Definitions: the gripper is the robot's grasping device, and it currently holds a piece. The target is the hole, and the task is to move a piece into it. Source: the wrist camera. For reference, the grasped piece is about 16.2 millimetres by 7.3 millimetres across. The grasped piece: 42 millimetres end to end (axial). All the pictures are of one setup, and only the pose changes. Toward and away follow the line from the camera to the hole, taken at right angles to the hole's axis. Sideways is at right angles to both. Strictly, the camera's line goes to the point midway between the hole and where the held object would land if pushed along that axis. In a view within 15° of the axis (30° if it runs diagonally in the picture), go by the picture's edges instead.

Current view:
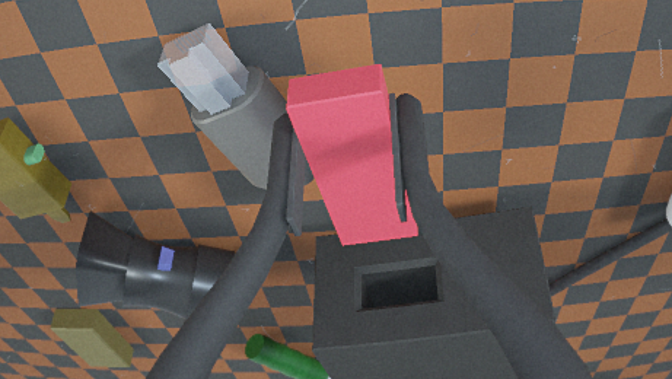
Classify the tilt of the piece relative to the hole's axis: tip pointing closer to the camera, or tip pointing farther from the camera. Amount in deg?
0 degrees
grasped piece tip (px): (379, 227)
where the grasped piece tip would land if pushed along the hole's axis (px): (397, 284)

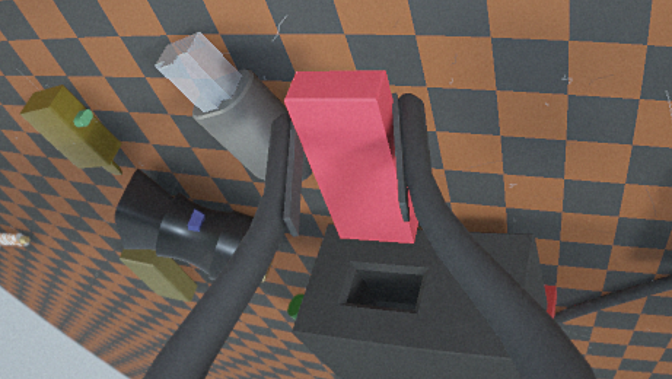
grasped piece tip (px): (380, 227)
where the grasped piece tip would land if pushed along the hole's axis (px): (413, 286)

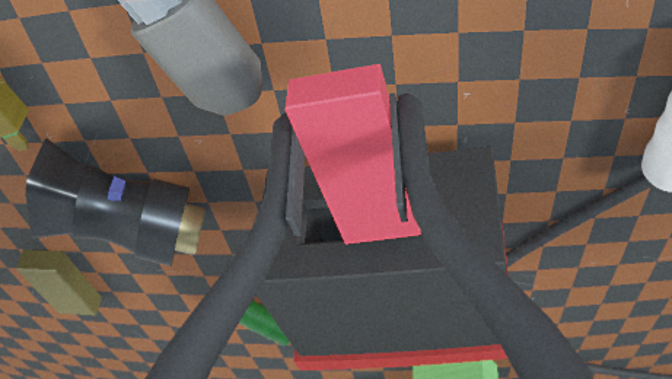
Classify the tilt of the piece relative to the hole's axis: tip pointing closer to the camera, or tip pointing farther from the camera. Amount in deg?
0 degrees
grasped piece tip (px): (382, 226)
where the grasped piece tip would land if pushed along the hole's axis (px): (388, 243)

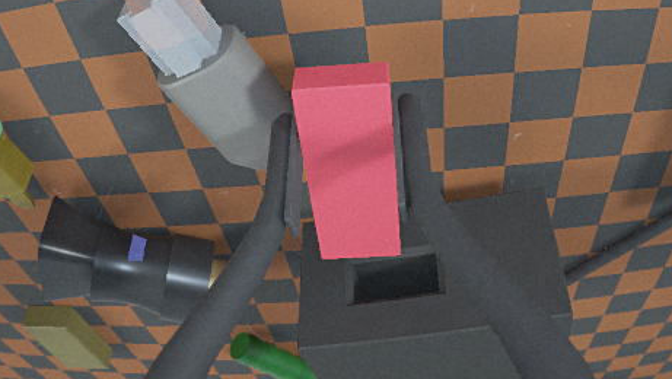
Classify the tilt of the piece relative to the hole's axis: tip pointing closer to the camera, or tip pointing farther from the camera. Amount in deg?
closer, 7 degrees
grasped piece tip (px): (361, 245)
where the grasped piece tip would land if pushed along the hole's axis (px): (369, 267)

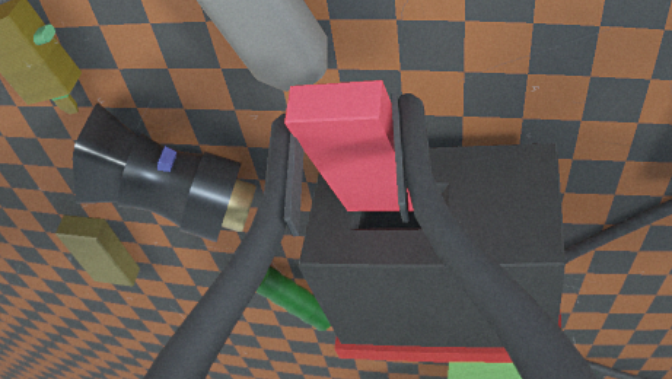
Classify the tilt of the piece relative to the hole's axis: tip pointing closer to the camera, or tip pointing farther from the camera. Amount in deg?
farther, 14 degrees
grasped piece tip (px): (384, 195)
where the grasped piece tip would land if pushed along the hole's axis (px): (387, 207)

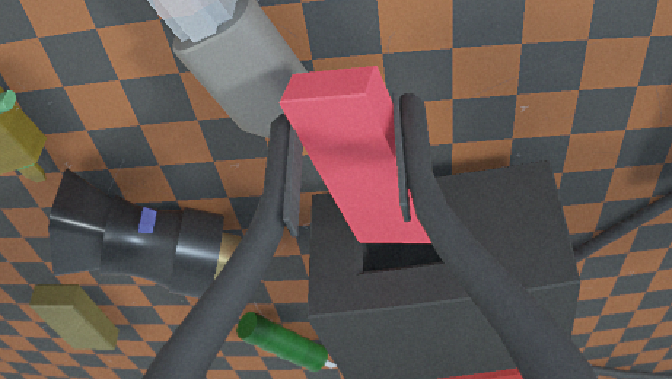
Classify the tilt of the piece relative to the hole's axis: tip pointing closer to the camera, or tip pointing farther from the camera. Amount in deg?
closer, 4 degrees
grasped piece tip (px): (398, 229)
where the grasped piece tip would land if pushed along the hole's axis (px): (403, 245)

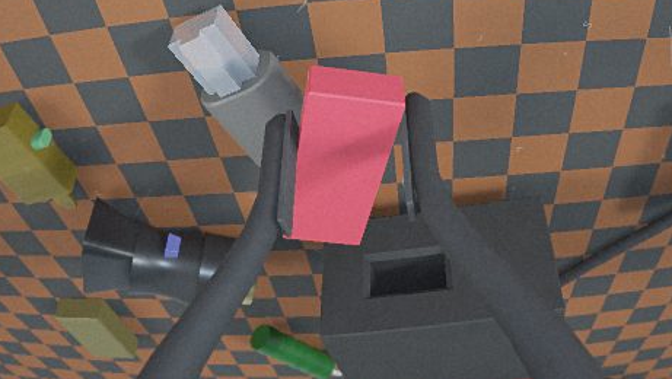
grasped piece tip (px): (321, 228)
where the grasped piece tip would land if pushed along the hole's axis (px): (347, 285)
